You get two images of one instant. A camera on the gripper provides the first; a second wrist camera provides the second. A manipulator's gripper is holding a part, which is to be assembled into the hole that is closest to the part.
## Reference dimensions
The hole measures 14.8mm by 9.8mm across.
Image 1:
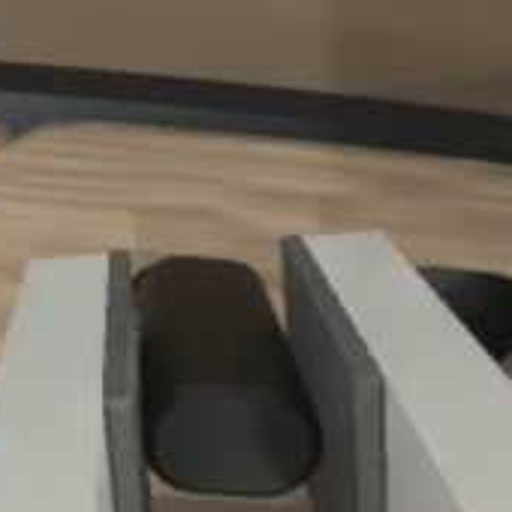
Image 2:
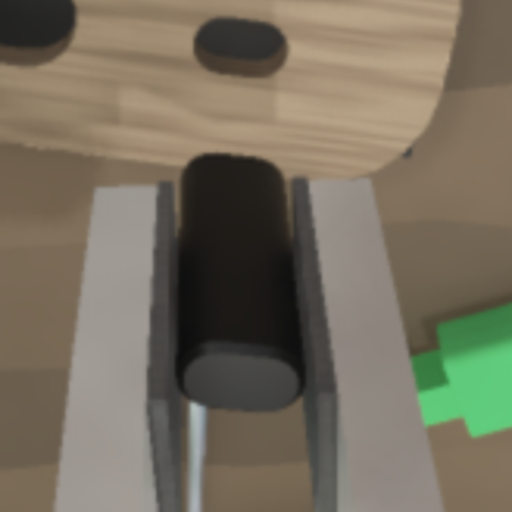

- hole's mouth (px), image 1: (180, 301)
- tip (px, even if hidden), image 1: (201, 296)
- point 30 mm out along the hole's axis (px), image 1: (191, 373)
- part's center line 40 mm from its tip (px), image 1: (229, 425)
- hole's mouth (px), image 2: (240, 48)
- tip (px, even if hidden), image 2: (232, 181)
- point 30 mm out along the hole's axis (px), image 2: (245, 140)
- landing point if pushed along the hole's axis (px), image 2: (229, 94)
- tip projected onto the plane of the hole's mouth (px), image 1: (189, 242)
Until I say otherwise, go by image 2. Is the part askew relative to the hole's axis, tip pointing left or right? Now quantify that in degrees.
0°
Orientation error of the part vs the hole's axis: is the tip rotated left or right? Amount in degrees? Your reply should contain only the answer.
0°
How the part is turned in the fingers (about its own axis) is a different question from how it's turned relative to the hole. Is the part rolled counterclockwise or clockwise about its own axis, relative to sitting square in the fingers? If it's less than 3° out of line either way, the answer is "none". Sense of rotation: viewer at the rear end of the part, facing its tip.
clockwise
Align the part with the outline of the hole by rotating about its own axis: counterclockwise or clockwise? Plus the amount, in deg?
0°
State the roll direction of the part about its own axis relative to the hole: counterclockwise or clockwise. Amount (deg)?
0°
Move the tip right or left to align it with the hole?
right
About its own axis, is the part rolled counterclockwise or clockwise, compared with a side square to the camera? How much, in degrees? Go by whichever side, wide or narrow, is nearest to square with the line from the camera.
clockwise, 10°
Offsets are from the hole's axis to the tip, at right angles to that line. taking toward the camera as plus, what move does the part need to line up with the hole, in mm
+8 mm
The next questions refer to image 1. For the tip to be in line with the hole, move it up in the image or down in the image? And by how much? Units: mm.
down, 8 mm
